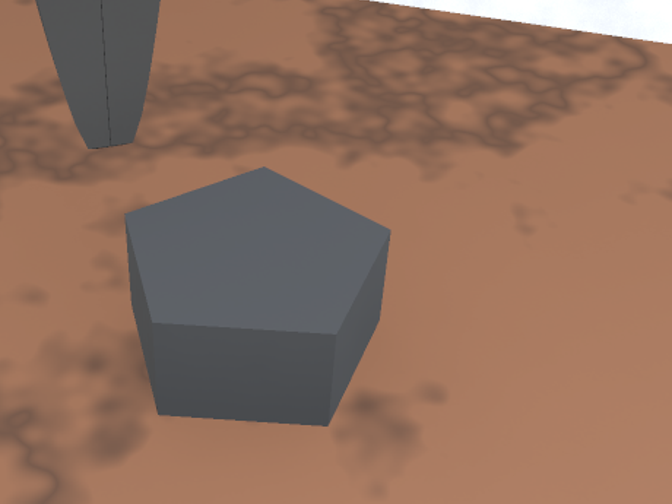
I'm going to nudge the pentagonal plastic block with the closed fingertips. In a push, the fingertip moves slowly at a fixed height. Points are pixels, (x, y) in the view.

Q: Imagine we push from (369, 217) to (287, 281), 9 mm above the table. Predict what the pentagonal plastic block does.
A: It slides along with almost no turn.
